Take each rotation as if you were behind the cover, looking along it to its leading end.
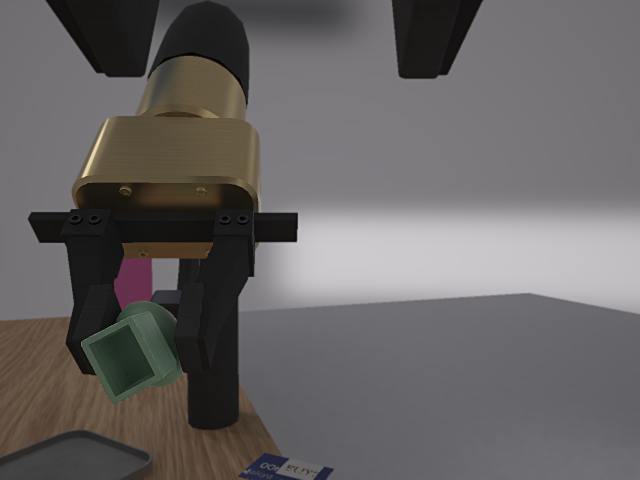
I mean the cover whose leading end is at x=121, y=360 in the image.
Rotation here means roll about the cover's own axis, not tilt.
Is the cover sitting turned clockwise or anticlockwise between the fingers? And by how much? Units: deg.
27° clockwise
